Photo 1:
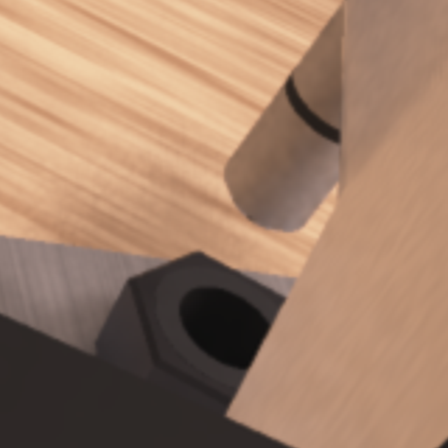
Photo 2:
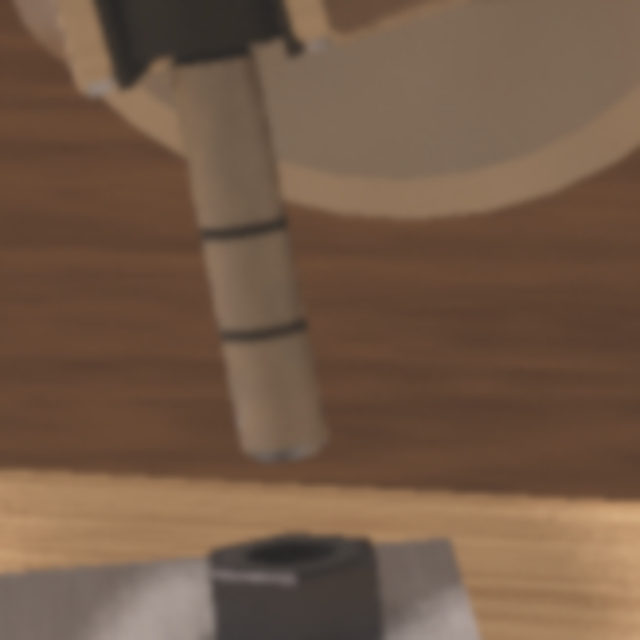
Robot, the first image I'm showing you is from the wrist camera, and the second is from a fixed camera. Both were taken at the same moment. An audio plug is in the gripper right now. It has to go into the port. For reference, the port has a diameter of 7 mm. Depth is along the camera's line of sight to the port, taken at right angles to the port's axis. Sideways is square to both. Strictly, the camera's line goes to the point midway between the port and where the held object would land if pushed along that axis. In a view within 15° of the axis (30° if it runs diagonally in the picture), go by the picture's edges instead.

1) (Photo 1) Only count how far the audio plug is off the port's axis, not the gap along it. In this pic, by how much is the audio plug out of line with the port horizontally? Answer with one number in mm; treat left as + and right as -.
+2 mm

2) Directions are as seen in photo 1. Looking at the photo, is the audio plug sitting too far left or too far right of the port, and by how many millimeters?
Too far left, 2 mm

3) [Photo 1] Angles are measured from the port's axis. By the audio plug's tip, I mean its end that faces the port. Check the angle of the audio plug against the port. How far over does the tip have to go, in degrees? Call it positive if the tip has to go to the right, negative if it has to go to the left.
+6°

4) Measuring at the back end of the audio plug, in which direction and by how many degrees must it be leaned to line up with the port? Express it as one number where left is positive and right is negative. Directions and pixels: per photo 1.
+6°

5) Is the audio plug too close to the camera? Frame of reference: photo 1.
No.
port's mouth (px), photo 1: [227, 327]
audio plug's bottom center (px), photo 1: [258, 202]
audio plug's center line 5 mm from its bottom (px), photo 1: [297, 151]
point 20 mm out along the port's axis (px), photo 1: [354, 100]
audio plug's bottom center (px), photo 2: [288, 455]
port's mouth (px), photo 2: [291, 553]
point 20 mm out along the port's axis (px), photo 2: [265, 290]
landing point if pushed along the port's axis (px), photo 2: [298, 563]
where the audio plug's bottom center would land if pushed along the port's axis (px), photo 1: [210, 292]

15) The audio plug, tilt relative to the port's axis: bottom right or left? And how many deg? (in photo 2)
right, 5°
